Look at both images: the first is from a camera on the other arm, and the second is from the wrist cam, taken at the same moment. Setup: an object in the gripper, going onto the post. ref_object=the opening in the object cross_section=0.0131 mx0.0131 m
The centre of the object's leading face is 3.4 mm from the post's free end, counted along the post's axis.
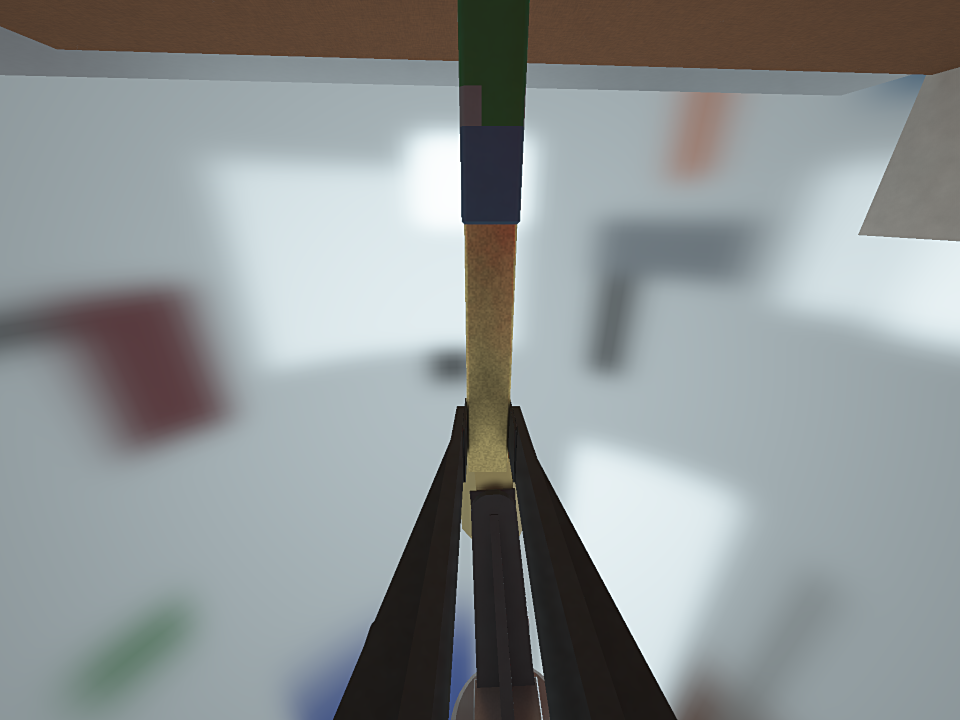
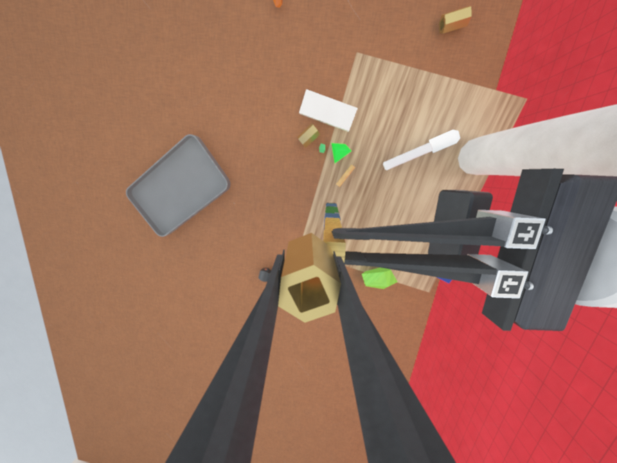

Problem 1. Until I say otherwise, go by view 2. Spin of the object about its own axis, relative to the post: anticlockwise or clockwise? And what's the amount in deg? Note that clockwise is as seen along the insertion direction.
anticlockwise, 25°
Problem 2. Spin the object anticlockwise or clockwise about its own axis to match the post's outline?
clockwise
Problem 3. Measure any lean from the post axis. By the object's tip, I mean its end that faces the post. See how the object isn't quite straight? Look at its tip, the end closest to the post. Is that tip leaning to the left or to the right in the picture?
Left
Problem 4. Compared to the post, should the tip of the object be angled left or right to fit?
Right.
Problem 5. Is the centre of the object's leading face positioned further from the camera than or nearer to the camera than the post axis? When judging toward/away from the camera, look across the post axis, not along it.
further
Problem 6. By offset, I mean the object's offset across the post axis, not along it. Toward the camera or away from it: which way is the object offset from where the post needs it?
Away
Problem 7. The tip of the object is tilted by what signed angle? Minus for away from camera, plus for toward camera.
+4°
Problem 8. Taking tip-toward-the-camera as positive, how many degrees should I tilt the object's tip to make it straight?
-4 degrees
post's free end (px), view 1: (487, 459)
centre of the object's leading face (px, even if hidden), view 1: (488, 443)
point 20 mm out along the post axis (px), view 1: (486, 504)
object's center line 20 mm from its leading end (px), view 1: (491, 488)
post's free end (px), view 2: (333, 253)
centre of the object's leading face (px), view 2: (308, 254)
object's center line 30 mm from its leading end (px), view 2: (308, 284)
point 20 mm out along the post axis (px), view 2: (334, 267)
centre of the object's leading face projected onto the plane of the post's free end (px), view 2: (308, 252)
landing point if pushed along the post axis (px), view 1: (488, 435)
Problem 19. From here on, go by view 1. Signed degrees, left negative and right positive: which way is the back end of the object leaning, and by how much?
+4°
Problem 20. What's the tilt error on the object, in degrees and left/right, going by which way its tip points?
4° left
